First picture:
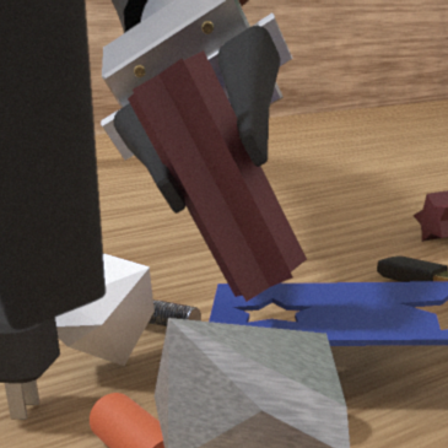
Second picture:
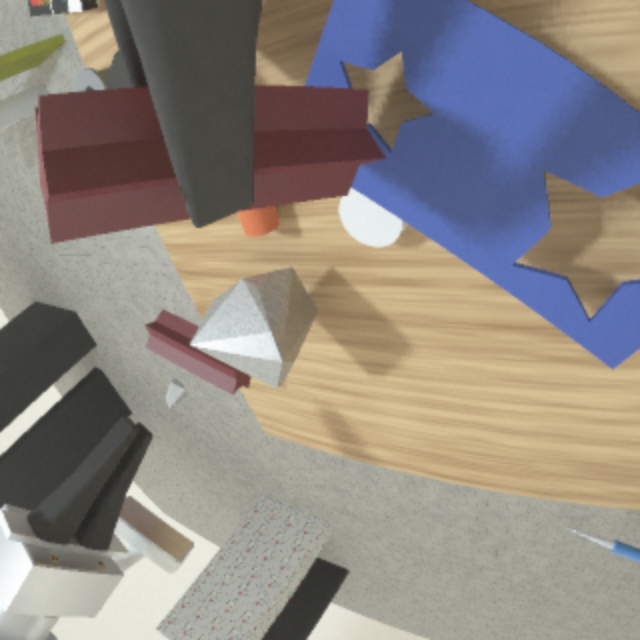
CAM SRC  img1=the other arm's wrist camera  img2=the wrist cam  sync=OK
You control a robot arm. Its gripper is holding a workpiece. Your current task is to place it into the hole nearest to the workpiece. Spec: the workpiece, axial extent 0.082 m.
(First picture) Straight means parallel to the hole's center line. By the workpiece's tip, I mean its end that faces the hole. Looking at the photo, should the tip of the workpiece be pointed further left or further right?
It should be pointed further left.
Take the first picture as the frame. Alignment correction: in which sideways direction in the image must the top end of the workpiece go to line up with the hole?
Right
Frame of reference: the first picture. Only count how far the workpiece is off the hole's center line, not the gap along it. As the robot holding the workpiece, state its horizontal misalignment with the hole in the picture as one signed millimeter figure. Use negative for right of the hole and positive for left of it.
+1 mm
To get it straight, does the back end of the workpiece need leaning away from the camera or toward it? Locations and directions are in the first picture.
Toward the camera
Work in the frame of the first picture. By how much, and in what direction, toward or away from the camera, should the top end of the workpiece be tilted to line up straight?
3° toward the camera
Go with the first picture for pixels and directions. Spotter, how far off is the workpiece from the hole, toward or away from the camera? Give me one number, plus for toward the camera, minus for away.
+9 mm
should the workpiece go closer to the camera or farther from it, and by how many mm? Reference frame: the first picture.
farther from the camera, 9 mm
